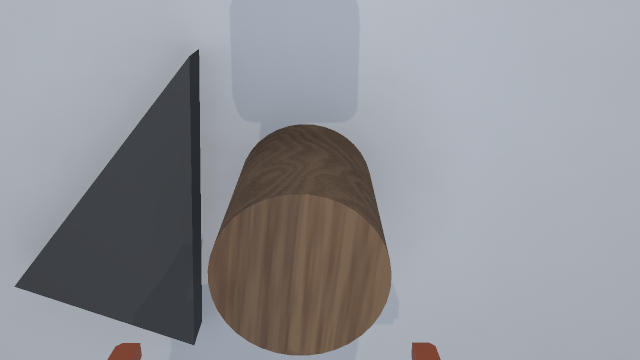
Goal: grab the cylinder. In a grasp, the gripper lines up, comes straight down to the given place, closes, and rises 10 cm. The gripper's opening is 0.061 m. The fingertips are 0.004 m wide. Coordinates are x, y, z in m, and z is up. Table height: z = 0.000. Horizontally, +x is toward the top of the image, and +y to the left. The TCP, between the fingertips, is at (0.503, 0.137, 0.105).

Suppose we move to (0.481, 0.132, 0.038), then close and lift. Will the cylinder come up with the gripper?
No.

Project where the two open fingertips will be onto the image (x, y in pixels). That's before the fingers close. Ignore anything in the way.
(218, 283) and (394, 283)
